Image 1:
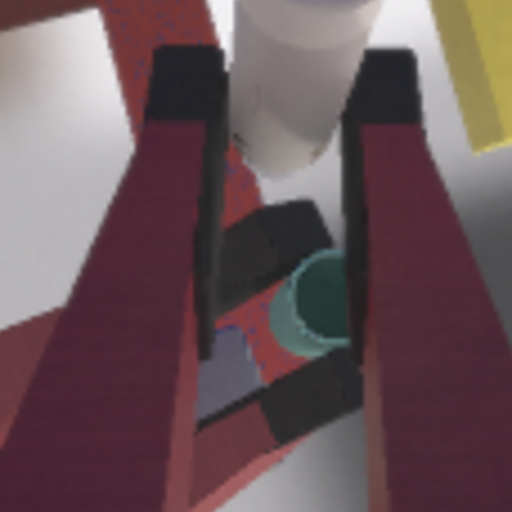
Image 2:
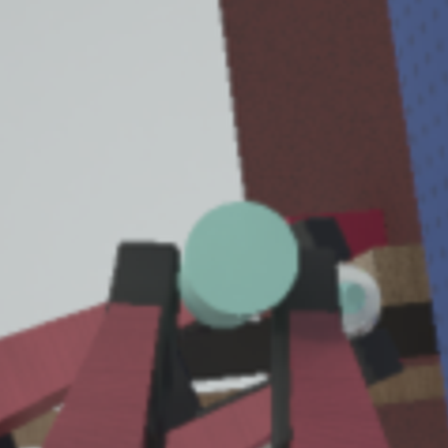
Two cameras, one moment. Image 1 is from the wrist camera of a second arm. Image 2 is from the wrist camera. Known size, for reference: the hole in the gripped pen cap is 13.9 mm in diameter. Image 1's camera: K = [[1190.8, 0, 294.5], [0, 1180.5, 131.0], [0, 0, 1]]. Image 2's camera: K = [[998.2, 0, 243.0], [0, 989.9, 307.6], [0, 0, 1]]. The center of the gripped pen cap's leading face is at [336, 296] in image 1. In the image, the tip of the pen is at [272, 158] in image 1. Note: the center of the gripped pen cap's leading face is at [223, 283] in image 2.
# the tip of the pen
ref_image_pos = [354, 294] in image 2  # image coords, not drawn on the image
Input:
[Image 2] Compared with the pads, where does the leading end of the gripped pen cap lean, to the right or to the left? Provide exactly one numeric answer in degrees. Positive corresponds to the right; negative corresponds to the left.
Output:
-4
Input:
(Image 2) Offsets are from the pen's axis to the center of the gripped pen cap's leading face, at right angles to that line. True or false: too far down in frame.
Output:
False
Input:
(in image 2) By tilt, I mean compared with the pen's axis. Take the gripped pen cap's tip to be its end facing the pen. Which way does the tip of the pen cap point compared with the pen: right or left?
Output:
Left
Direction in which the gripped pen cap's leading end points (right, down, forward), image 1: [0.10, -0.23, -0.97]
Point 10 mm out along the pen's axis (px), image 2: [362, 290]
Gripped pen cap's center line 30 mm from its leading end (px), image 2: [236, 265]
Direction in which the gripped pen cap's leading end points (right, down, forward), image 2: [-0.08, 0.06, 0.99]
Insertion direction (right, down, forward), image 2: [-0.02, 0.06, 1.00]
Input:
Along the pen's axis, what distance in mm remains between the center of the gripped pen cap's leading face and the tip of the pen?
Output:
Hard to tell at this size: roughly 0 to 13 mm. A closer look would help.
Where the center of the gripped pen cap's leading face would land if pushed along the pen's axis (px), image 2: [223, 286]
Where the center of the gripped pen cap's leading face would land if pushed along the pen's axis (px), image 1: [340, 290]
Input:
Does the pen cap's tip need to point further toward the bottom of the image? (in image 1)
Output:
No
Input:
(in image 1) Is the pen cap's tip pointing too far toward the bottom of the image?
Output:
Yes
